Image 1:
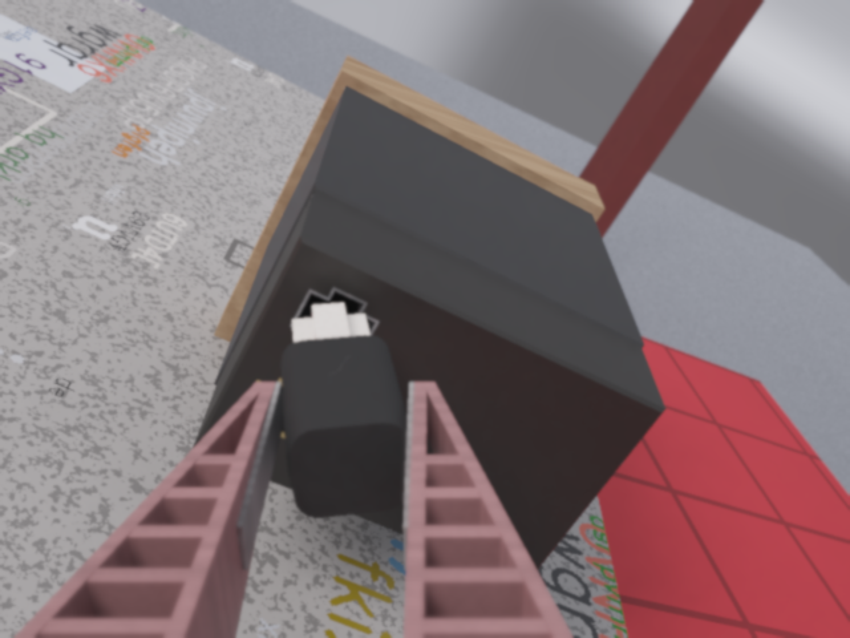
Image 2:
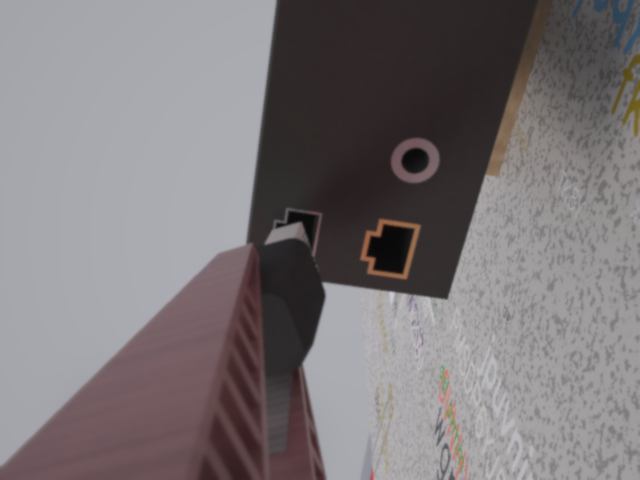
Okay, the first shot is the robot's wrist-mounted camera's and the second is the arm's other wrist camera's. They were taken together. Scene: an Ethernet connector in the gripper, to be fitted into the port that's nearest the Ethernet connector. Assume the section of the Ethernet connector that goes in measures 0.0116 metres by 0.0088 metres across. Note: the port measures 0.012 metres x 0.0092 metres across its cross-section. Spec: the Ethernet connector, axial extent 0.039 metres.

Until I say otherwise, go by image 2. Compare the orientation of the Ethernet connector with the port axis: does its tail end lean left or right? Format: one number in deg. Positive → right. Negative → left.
-7
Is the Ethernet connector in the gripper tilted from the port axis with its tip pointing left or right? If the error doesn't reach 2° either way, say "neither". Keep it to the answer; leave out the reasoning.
right
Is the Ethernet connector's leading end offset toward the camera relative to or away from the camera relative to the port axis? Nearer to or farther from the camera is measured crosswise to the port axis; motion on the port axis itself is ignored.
away
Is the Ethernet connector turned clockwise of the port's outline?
No.
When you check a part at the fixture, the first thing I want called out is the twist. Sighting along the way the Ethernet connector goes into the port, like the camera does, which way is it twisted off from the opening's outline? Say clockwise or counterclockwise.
counterclockwise
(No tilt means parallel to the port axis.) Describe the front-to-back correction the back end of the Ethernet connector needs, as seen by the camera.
Leaning away from the camera
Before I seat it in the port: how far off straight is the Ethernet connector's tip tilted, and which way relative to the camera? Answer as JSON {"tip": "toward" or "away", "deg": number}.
{"tip": "away", "deg": 8}
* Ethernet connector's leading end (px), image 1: (329, 334)
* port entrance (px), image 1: (334, 323)
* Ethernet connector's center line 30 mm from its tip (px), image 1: (345, 433)
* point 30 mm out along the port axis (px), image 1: (314, 429)
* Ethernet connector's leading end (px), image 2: (295, 249)
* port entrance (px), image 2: (300, 236)
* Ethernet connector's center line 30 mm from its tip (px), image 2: (268, 313)
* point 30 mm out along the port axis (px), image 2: (294, 315)
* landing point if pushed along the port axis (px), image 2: (296, 238)
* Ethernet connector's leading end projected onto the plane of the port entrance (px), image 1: (332, 319)
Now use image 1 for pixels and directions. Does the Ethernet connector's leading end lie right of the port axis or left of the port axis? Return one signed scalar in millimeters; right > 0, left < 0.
-0.5
